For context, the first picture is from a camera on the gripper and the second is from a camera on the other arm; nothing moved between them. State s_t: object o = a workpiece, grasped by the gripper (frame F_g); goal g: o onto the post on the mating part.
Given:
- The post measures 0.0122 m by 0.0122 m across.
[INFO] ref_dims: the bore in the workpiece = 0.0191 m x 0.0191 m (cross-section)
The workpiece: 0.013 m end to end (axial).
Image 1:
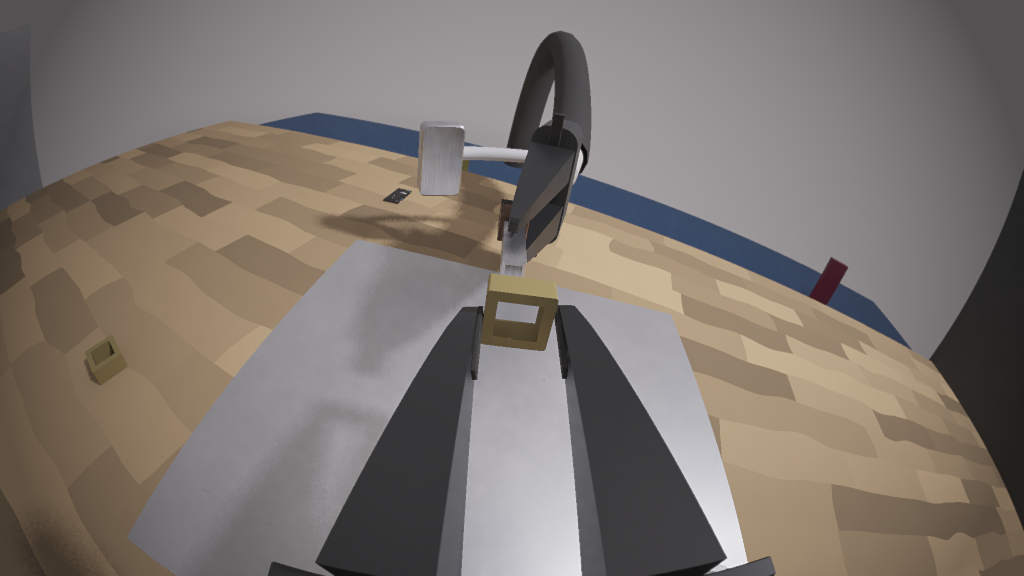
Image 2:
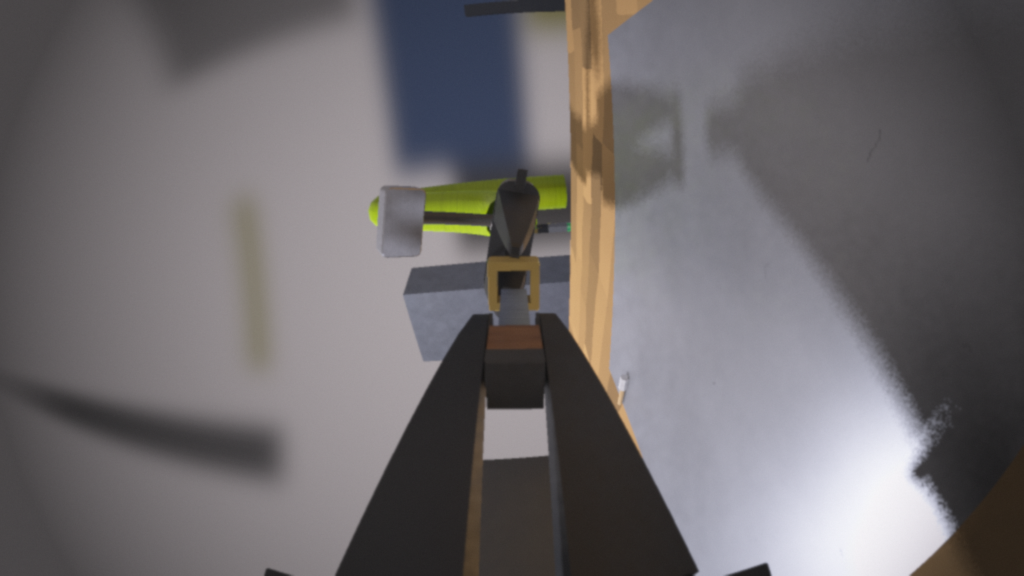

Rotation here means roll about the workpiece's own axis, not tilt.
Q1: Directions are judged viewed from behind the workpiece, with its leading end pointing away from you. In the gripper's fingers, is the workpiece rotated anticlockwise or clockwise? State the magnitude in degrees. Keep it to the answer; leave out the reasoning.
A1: 10° clockwise
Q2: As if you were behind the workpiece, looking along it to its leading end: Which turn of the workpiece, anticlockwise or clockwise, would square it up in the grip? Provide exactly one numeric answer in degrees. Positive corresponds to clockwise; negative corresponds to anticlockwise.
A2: -10
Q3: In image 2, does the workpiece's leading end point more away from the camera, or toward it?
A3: toward
